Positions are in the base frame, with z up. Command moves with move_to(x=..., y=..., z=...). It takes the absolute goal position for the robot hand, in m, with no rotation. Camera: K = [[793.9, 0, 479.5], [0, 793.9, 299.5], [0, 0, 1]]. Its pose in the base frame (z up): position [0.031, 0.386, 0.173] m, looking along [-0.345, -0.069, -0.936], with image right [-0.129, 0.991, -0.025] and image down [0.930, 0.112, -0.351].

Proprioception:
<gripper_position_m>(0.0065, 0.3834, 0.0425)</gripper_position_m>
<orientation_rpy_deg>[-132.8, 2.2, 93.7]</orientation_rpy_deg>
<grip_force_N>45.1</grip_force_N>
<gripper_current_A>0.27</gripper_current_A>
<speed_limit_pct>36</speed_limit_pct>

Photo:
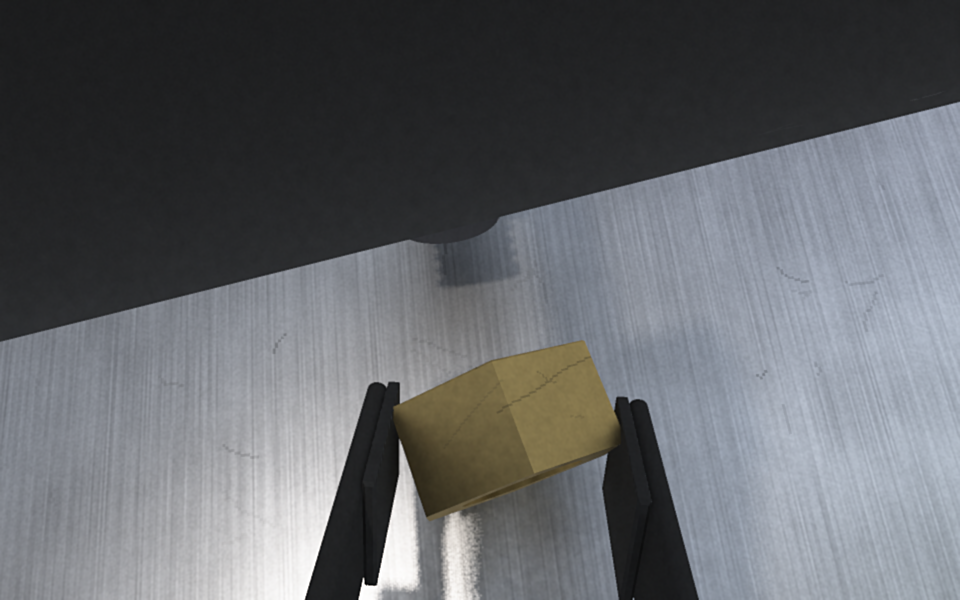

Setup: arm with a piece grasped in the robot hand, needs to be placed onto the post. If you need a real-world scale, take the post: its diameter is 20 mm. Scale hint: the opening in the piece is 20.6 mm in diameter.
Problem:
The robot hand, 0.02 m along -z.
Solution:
move_to(x=0.0065, y=0.3834, z=0.0225)
